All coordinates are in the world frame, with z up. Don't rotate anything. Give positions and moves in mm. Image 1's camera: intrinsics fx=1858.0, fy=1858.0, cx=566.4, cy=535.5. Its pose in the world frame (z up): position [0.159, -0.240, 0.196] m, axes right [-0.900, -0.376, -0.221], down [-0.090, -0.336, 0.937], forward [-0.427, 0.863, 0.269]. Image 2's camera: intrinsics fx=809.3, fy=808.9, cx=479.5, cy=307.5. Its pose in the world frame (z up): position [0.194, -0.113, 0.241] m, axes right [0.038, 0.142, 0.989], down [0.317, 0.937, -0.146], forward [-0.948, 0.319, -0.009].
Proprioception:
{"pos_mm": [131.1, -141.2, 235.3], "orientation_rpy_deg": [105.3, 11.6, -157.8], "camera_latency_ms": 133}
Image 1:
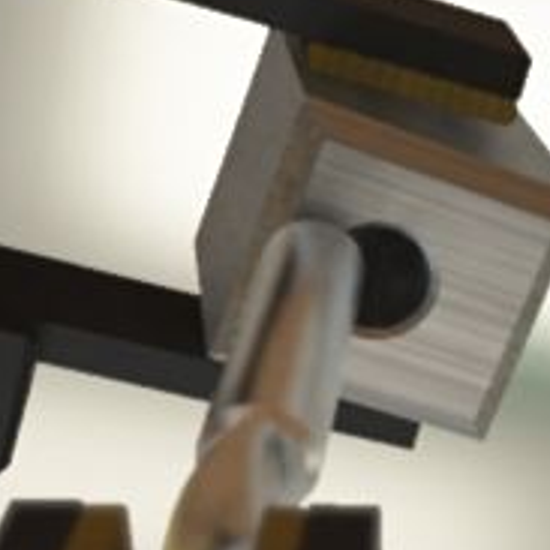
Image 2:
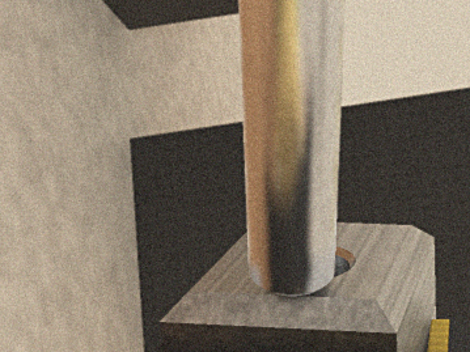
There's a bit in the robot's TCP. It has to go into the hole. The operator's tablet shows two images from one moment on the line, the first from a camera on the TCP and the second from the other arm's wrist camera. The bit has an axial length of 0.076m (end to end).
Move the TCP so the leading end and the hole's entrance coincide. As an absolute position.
[125.3, -141.0, 235.9]
